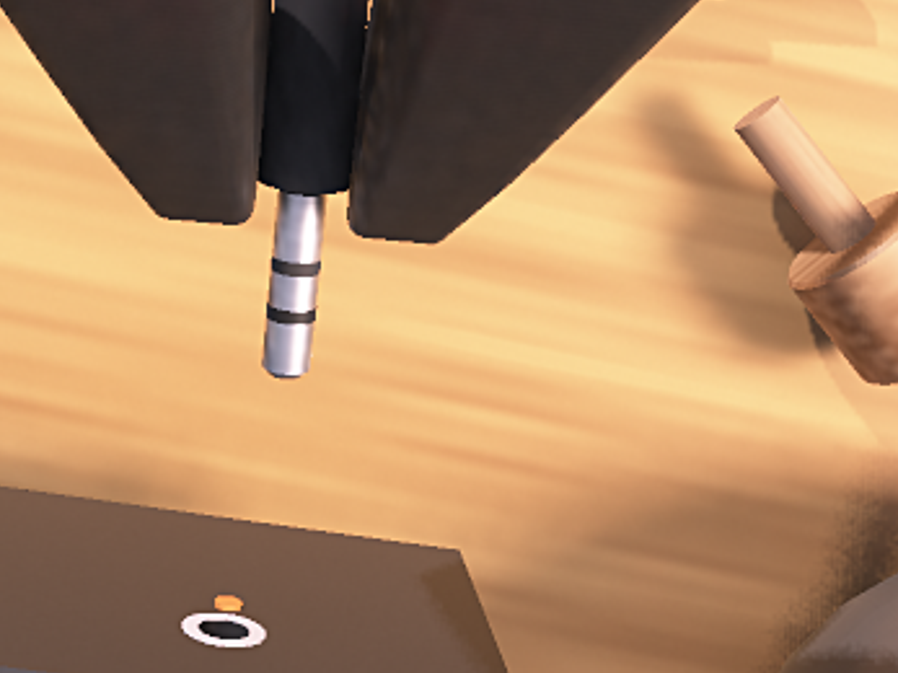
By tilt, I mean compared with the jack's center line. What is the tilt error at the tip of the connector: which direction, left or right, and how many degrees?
Right, 3°
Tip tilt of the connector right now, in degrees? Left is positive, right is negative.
-3°
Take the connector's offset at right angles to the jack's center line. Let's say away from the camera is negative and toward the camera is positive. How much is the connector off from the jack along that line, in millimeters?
-0.8 mm
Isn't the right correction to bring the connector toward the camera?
Yes
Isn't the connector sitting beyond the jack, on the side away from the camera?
Yes
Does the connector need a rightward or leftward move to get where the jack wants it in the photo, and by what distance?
Leftward, 1.6 mm
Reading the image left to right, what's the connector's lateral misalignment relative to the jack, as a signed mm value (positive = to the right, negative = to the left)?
+1.6 mm
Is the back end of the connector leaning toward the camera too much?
Yes
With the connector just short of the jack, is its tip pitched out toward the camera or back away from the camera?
Back away from the camera
